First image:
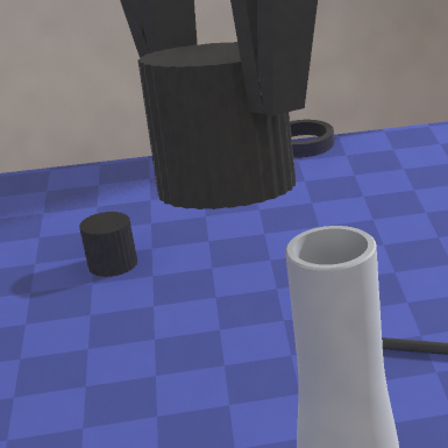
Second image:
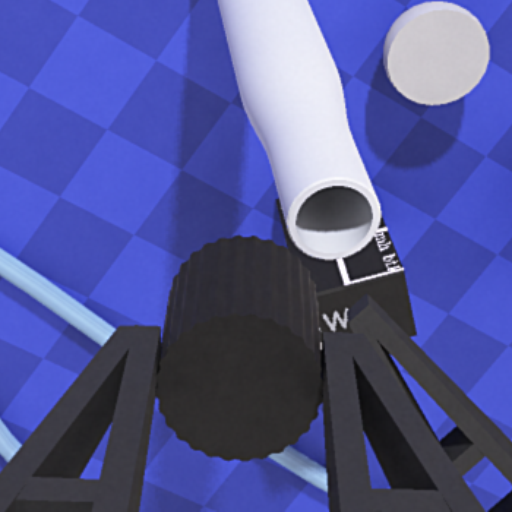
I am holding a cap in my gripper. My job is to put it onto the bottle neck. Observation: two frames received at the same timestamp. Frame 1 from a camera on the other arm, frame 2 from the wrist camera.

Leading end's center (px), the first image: (227, 188)
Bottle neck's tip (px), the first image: (330, 246)
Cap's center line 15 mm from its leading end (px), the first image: (213, 75)
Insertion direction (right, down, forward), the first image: [0.03, 0.85, 0.52]
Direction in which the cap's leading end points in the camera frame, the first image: [0.05, 0.93, 0.37]
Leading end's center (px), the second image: (243, 302)
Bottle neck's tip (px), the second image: (334, 219)
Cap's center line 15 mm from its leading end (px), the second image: (240, 373)
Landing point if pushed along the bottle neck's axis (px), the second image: (237, 269)
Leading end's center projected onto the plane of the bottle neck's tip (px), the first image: (234, 235)
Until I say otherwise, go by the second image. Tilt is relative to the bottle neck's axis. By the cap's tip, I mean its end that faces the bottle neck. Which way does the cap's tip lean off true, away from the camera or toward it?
Away
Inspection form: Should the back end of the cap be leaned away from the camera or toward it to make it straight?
The back end should be leaned 8° away from the camera.
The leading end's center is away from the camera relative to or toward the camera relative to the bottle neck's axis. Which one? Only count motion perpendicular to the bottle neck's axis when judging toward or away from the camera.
Away
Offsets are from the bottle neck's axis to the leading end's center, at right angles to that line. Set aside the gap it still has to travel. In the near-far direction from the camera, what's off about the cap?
It's too far from the camera.
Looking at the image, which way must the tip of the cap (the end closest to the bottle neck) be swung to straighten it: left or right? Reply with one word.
left
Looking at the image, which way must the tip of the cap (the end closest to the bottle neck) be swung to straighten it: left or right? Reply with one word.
left
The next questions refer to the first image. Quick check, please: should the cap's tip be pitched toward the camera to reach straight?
No
